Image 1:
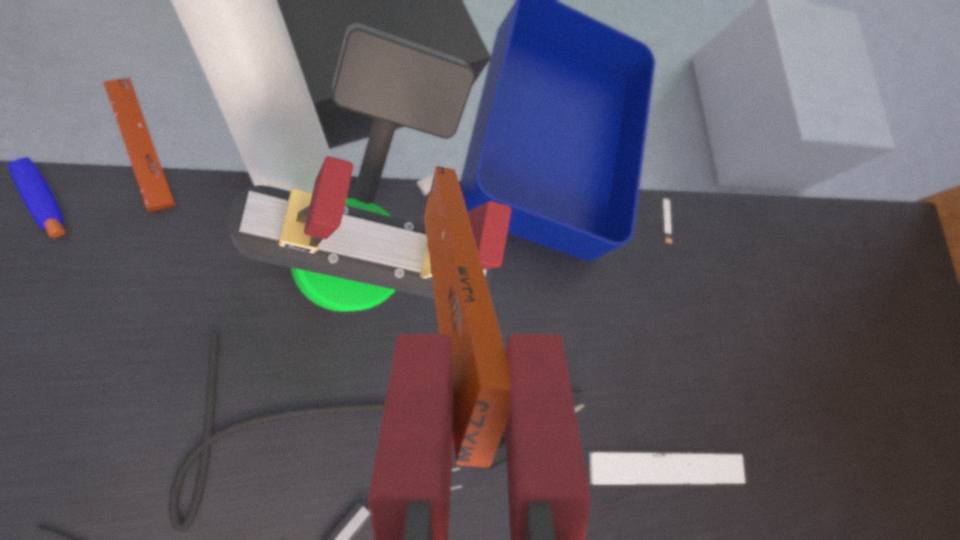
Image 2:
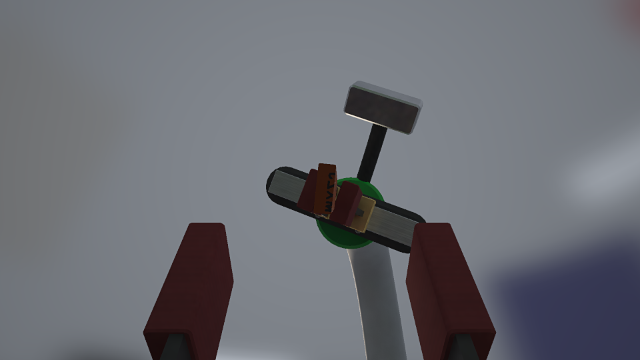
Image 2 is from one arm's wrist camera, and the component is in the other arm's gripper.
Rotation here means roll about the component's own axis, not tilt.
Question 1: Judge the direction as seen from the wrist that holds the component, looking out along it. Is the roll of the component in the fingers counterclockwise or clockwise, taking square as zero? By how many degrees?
clockwise, 15°
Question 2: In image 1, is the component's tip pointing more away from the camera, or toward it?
away
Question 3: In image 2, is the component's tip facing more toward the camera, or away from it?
toward
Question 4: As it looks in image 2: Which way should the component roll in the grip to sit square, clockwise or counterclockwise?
clockwise
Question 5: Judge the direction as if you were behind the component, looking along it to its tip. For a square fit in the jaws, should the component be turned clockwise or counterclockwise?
counterclockwise
